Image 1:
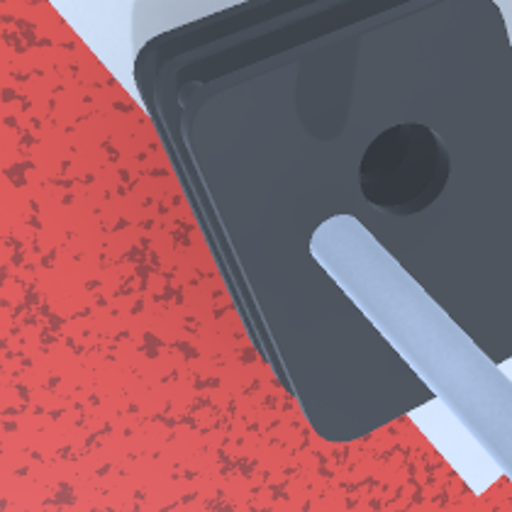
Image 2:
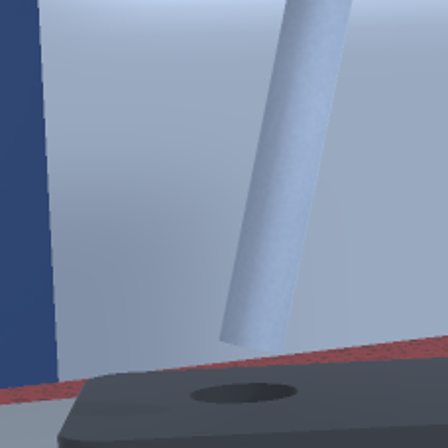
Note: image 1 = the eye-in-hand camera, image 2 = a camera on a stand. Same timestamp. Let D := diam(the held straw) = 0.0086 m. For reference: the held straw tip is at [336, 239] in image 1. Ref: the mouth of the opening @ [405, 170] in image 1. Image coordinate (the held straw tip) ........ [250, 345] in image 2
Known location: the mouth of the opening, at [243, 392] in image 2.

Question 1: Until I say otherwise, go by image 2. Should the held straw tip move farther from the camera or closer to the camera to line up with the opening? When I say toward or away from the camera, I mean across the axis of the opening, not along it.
farther
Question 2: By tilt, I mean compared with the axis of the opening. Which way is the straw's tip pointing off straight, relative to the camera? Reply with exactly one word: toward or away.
toward
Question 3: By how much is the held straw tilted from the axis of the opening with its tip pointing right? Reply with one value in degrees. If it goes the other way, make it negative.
-14
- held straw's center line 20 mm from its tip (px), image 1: [402, 311]
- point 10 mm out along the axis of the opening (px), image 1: [431, 190]
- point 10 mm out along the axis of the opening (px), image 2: [240, 323]
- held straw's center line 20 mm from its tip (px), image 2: [280, 197]
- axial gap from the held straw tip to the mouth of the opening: 9 mm
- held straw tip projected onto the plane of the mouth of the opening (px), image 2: [253, 414]
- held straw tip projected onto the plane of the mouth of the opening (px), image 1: [315, 218]
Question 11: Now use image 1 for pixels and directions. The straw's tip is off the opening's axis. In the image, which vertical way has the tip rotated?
Up
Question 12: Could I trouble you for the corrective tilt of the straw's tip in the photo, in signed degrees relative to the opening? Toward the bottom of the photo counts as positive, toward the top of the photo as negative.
+13°
